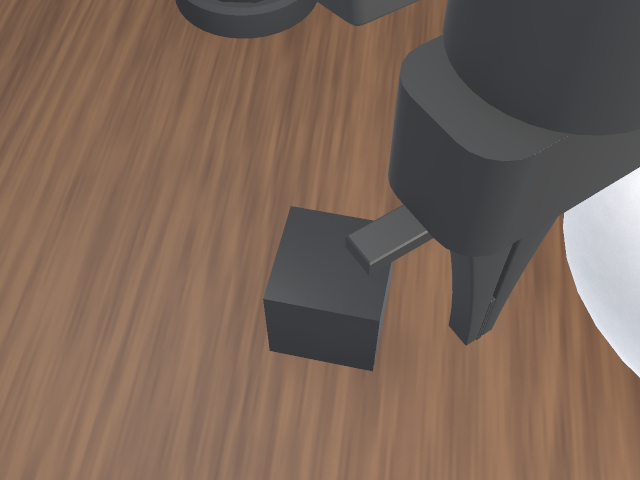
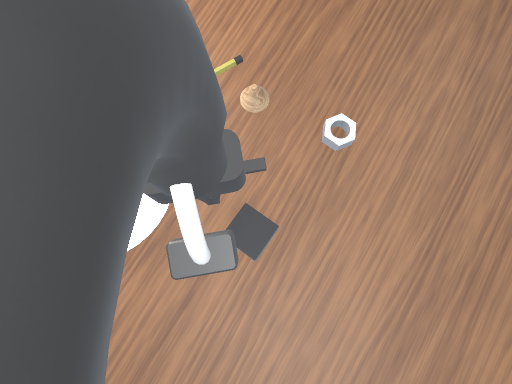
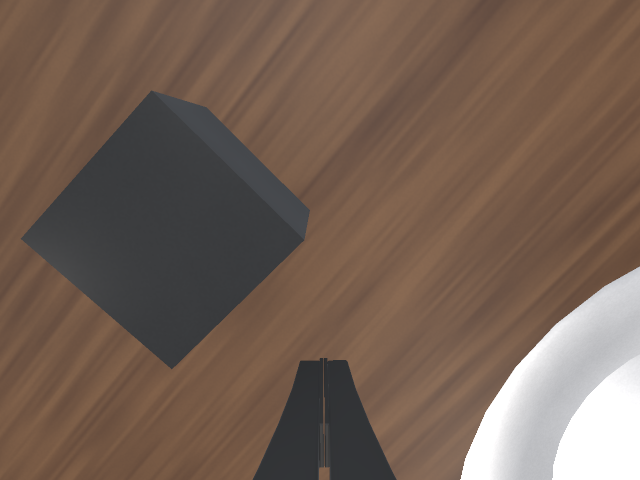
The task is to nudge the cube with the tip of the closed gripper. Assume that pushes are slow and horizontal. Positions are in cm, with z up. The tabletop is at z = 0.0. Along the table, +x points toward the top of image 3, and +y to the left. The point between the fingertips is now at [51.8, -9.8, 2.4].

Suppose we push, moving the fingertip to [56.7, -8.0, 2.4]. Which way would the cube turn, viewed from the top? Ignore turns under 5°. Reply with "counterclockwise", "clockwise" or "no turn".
counterclockwise

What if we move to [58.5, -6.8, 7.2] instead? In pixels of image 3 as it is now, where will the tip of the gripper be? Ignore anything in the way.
[140, 151]

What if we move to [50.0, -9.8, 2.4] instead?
[323, 425]
